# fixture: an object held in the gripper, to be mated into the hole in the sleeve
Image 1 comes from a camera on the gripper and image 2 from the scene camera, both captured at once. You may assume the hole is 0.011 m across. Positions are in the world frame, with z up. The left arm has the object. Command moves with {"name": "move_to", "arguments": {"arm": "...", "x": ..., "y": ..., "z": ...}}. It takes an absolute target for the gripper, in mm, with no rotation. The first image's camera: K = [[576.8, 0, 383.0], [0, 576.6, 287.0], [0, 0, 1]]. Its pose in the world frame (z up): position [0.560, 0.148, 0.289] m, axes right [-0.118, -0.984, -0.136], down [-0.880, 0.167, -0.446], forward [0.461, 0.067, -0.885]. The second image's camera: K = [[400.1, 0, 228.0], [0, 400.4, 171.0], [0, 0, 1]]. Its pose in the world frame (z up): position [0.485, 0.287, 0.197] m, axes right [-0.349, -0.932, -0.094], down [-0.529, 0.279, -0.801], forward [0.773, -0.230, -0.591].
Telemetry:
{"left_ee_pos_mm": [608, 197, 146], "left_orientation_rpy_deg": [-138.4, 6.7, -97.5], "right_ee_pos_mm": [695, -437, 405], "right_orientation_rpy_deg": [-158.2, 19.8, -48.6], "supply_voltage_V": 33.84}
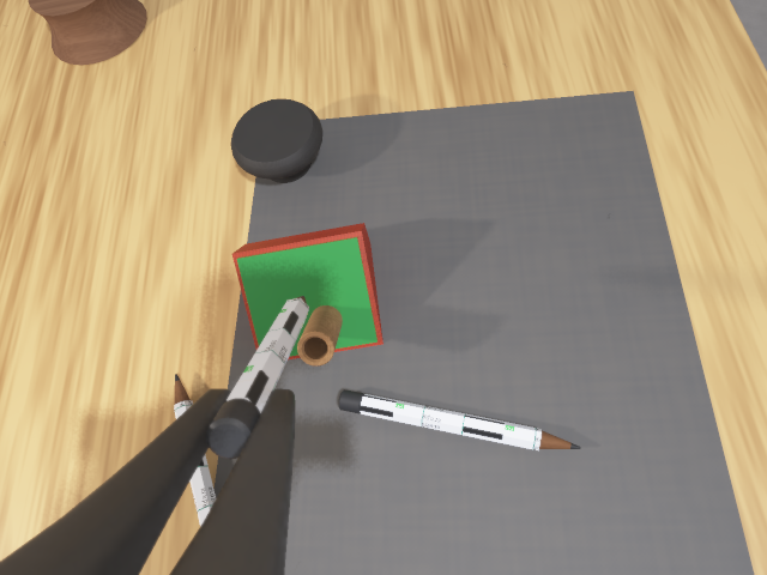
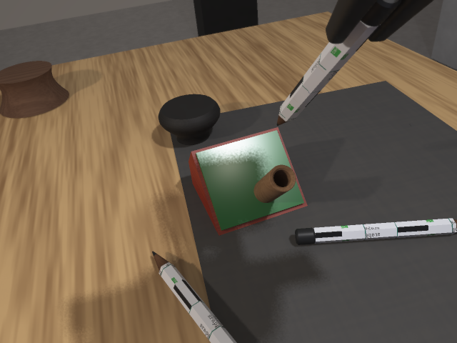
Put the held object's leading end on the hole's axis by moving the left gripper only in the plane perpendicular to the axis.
{"name": "move_to", "arguments": {"arm": "left", "x": 586, "y": 200, "z": 126}}
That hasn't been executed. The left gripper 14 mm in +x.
{"name": "move_to", "arguments": {"arm": "left", "x": 622, "y": 197, "z": 146}}
